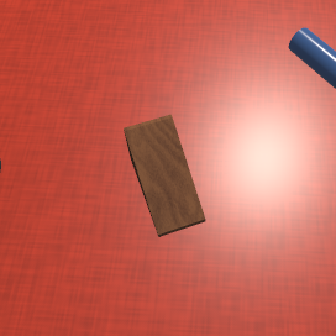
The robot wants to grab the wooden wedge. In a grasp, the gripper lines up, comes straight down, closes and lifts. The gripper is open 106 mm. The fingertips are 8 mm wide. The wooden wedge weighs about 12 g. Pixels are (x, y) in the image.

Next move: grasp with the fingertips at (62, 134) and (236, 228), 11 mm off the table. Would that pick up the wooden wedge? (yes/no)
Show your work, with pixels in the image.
Way in: clear.
The fingers overlap it by 11 mm from their tips.
They meet a corner or a slope.
That's too steep for friction to hold.
Answer: no
